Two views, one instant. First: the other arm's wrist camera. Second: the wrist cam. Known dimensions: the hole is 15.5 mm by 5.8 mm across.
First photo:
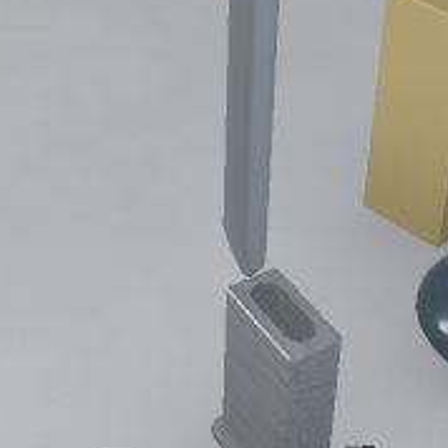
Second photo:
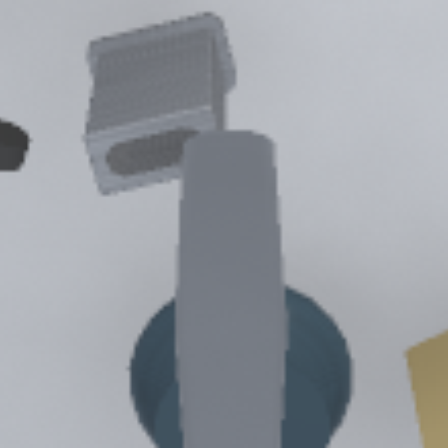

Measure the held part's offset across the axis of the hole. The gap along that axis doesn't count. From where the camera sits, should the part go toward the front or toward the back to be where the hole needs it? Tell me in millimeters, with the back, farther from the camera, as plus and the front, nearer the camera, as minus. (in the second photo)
+3.9 mm
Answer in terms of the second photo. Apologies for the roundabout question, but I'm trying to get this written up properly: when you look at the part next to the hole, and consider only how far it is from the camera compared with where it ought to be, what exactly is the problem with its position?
It's too close to the camera
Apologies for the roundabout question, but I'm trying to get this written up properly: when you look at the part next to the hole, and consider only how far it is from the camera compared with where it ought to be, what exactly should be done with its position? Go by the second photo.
Move it farther from the camera
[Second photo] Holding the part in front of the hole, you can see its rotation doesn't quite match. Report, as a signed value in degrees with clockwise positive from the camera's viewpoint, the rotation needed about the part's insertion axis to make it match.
-13.5 degrees
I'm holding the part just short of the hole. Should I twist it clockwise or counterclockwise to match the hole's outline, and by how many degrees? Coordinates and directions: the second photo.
Counterclockwise, 13.5 degrees.
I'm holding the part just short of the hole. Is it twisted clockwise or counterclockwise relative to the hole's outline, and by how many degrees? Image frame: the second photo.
Clockwise, 13.5 degrees.
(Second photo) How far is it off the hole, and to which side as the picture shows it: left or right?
11.2 mm to the right
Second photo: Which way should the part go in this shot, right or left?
It should go left.
